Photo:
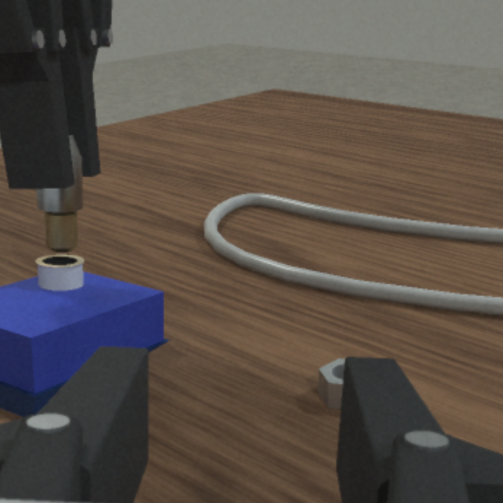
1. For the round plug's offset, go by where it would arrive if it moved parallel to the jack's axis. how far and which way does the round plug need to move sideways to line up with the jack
1.0 mm left
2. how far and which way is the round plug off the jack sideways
1.0 mm right
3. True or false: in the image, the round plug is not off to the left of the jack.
True
